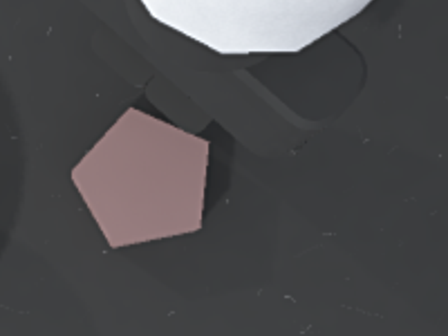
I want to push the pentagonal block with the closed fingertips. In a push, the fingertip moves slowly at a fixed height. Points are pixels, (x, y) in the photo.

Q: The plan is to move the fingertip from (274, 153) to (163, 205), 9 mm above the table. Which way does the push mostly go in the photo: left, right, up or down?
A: left

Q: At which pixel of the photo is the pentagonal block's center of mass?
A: (143, 181)

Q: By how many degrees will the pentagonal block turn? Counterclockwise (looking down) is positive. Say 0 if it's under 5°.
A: -32
